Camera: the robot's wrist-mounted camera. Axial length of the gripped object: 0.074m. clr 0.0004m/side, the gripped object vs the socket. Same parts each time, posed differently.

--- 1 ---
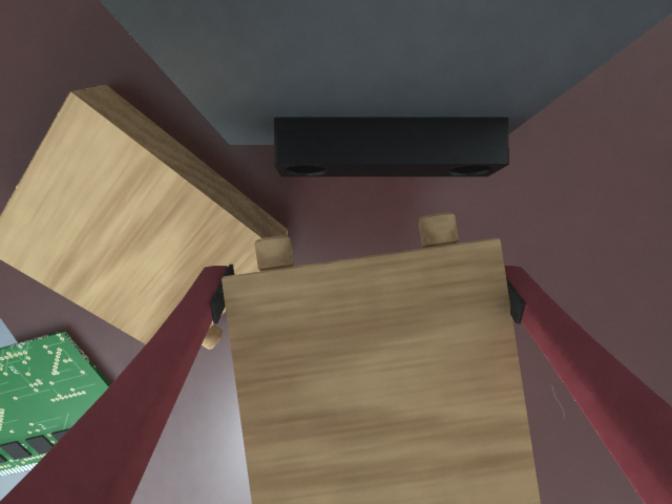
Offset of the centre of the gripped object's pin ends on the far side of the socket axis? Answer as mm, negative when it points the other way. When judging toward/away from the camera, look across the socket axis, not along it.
-1.0
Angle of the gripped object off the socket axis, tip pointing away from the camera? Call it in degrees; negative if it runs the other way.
-1
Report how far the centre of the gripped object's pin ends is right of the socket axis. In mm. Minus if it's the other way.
-7.9
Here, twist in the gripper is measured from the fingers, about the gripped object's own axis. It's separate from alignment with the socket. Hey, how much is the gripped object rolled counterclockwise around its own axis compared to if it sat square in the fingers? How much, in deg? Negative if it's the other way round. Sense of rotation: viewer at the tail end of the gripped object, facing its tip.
0
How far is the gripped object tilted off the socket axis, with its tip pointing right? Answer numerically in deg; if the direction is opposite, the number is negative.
-8
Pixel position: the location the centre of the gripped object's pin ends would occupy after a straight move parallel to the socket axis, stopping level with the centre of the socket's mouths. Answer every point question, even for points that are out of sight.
(354, 170)

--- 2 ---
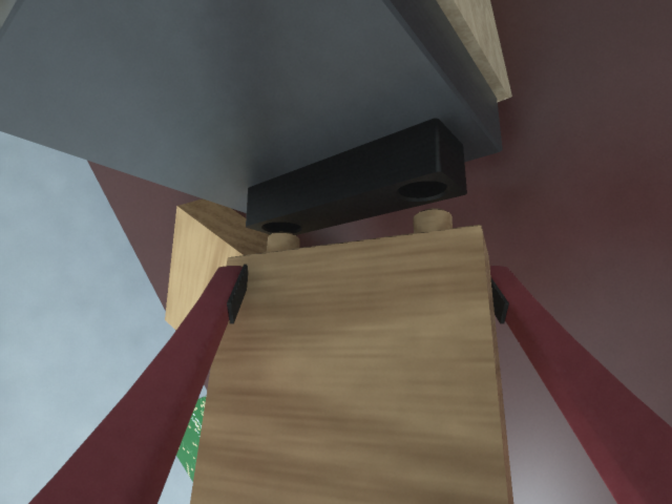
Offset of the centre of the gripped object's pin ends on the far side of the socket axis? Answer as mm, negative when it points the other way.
+8.4
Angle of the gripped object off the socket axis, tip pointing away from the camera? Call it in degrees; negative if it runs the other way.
+7
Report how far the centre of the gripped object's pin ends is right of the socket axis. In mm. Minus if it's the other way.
+2.1
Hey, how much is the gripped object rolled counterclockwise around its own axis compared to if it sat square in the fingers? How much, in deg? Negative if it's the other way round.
+24
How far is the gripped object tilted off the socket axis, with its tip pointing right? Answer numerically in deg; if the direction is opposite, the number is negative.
+2
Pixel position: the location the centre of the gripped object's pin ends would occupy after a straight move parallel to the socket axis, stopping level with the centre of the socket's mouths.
(352, 223)

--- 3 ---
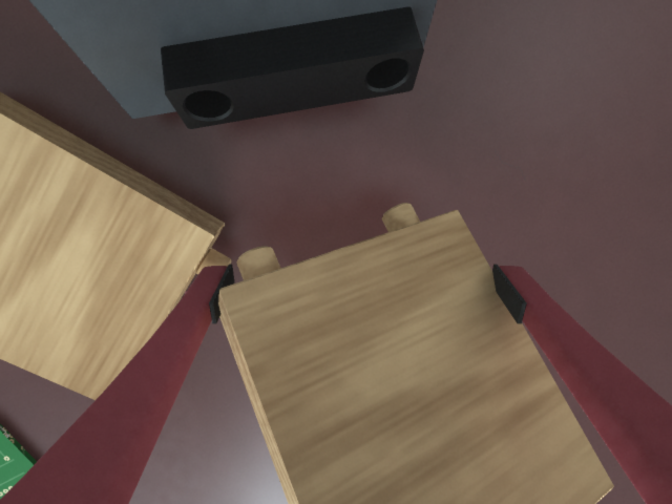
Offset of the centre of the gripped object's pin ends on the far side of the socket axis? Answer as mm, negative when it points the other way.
+17.8
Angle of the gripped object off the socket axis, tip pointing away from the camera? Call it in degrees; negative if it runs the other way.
0
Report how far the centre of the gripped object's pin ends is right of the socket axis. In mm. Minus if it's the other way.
+0.7
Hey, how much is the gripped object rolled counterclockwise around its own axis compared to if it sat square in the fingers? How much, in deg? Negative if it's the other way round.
-18
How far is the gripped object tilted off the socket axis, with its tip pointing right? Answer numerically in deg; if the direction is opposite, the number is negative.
-13
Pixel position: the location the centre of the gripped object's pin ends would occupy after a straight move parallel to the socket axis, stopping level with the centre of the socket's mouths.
(311, 135)

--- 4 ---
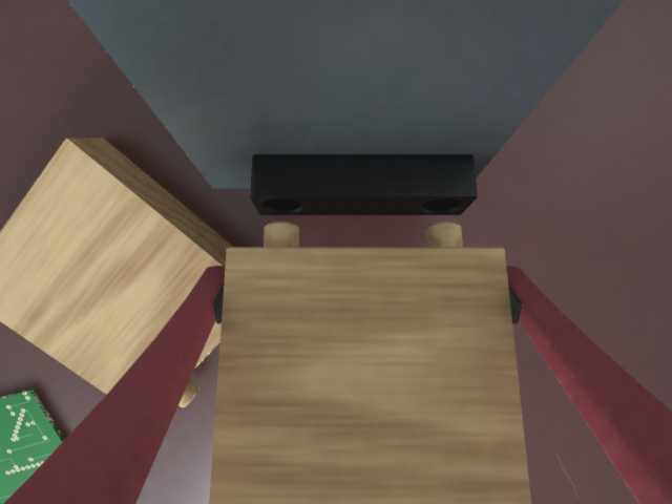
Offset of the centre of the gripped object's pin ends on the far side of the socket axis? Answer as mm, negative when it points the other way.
0.0
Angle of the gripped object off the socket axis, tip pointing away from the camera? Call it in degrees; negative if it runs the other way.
0
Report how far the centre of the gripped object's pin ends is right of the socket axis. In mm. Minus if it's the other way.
0.0
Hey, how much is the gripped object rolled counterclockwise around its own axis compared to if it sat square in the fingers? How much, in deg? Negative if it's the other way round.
0
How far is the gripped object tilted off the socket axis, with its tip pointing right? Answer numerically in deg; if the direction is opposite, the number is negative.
0
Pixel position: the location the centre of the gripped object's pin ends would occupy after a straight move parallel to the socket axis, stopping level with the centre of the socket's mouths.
(362, 206)

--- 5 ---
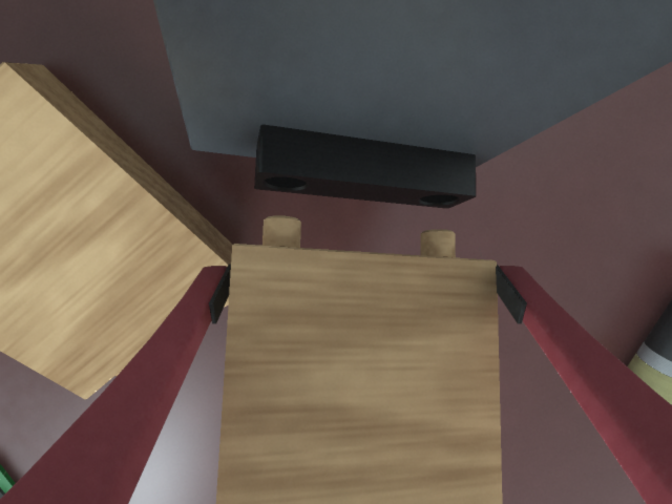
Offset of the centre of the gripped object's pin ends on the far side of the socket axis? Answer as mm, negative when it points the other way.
+0.1
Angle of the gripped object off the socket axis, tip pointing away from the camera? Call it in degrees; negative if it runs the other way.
0
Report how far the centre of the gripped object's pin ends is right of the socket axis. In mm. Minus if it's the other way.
-0.3
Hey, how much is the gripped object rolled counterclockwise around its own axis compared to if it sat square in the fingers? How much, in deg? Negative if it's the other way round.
-15
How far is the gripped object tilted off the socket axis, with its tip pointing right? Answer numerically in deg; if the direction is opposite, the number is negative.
0
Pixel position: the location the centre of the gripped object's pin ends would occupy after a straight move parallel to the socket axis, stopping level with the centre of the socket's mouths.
(364, 192)

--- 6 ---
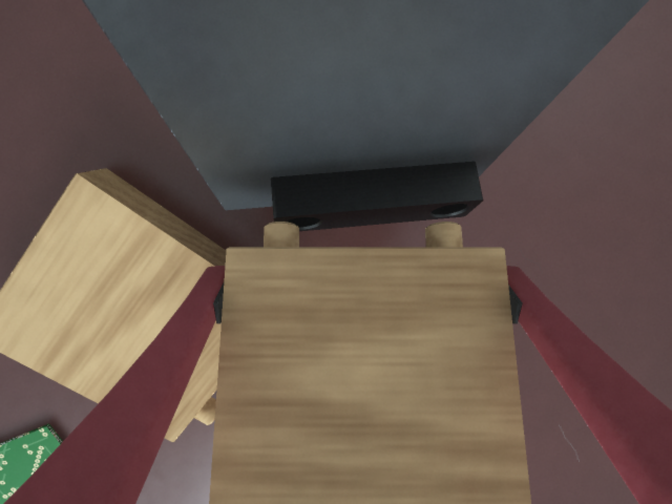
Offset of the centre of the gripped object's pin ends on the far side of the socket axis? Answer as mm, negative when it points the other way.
-6.9
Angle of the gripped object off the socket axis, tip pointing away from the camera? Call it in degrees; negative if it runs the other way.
+1
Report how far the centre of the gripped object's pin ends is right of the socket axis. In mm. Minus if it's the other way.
-3.8
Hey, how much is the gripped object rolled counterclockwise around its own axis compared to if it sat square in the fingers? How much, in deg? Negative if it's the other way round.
0
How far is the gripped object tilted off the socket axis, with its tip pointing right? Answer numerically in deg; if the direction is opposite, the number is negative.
+6
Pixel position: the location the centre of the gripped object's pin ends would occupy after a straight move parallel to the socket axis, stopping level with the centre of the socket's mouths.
(360, 210)

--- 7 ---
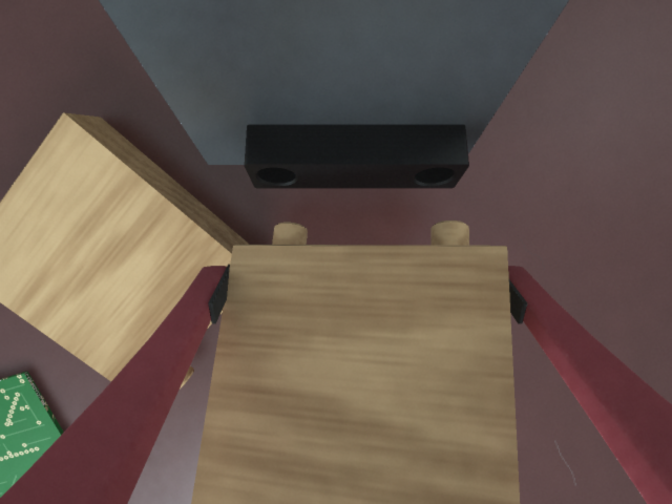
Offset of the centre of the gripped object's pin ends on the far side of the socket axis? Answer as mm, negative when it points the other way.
+2.0
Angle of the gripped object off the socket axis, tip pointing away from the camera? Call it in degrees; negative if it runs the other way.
+2
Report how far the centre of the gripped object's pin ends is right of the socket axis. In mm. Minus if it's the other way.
+2.5
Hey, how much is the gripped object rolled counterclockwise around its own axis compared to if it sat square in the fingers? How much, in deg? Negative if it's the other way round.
+13
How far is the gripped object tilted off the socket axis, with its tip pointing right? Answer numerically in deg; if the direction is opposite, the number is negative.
+4
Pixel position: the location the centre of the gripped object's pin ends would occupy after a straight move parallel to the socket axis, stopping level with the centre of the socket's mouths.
(365, 180)
